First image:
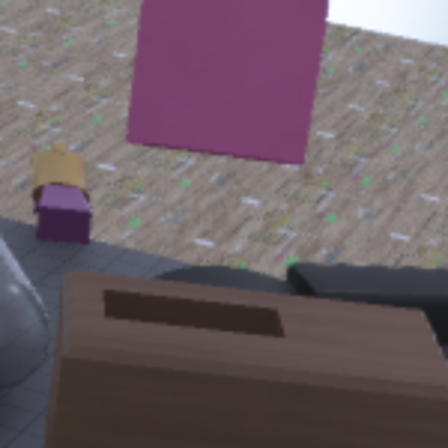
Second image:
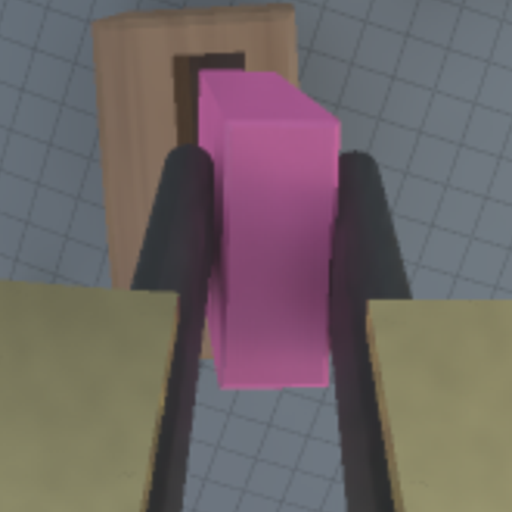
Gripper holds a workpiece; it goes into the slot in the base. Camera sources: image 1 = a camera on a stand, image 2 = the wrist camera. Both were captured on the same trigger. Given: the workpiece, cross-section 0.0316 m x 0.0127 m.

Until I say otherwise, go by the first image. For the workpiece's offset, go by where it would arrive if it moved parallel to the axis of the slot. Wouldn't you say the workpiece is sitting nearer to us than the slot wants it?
No
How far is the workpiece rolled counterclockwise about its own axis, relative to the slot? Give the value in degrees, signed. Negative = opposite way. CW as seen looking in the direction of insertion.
-5.1
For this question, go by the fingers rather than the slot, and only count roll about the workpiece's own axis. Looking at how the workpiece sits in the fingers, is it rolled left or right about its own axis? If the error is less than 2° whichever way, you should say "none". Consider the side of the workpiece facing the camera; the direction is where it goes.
none
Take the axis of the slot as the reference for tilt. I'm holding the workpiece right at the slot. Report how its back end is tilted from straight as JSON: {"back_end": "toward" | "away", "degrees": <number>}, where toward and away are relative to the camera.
{"back_end": "away", "degrees": 7.5}
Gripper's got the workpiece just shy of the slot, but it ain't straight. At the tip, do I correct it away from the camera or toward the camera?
Away
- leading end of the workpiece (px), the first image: [214, 150]
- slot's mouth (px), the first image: [193, 313]
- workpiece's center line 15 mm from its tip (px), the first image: [226, 61]
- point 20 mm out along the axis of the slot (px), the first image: [209, 206]
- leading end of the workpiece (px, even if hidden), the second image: [234, 162]
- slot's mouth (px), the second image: [213, 137]
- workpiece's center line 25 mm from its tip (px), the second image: [248, 193]
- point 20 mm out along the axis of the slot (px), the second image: [205, 156]
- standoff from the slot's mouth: 0.0283 m
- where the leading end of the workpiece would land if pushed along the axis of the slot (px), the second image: [241, 135]
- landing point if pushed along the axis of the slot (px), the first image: [190, 302]
